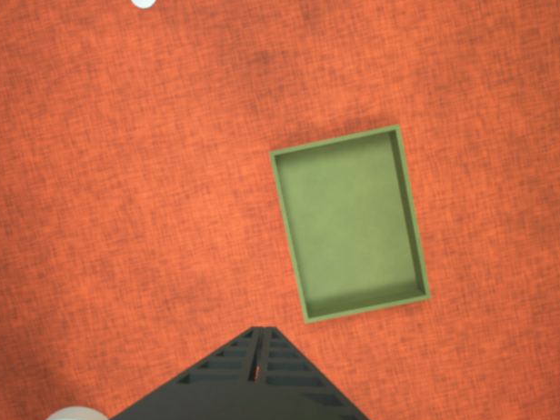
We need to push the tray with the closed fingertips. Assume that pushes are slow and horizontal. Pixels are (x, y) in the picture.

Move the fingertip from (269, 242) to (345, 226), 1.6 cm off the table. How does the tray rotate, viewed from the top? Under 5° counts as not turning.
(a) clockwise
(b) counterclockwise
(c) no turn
c

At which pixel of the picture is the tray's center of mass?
(347, 224)

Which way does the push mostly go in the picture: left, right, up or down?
right
